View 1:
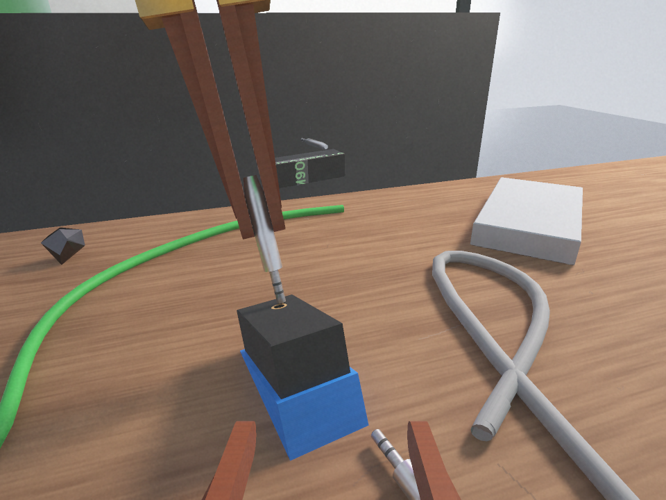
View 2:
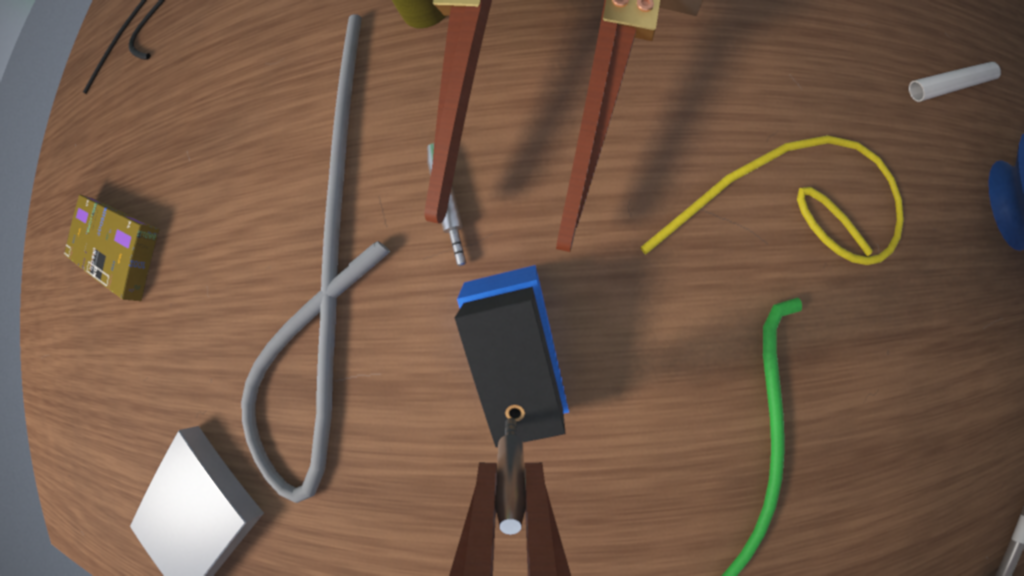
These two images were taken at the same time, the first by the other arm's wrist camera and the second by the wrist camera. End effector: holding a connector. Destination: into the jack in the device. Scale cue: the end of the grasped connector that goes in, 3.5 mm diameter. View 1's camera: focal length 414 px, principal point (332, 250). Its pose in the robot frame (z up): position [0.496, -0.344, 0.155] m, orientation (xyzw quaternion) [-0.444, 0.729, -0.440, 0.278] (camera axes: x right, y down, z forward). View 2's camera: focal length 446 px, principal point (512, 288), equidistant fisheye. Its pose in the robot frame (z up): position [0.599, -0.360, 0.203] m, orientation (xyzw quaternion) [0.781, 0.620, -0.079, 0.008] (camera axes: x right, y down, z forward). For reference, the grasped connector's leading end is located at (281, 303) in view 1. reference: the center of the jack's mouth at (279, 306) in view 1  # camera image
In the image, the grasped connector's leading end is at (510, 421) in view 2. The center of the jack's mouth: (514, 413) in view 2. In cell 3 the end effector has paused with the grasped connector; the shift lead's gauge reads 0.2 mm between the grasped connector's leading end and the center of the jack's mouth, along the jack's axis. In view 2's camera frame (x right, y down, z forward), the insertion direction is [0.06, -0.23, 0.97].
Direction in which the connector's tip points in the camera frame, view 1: [0.21, 0.96, 0.20]
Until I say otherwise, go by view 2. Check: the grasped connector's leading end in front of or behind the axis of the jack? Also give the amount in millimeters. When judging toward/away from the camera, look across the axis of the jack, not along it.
Behind, 3 mm
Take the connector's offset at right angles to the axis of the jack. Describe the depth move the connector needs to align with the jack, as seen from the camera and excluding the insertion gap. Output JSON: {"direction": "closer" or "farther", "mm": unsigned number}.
{"direction": "closer", "mm": 3}
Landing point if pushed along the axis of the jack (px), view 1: (281, 303)
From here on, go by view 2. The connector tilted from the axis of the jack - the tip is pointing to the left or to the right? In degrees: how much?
Left, 3°
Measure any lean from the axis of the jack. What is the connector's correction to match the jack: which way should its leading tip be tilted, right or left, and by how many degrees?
Right, 3 degrees
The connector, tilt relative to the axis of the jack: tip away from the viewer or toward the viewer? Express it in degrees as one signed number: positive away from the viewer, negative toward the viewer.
1
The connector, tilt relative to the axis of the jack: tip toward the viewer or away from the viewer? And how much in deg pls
Away, 1°
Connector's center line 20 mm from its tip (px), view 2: (510, 456)
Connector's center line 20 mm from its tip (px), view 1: (269, 253)
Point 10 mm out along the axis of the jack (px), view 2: (513, 429)
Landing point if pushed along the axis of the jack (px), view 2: (510, 421)
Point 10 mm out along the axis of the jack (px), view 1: (274, 281)
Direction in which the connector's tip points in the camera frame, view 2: [0.00, -0.21, 0.98]
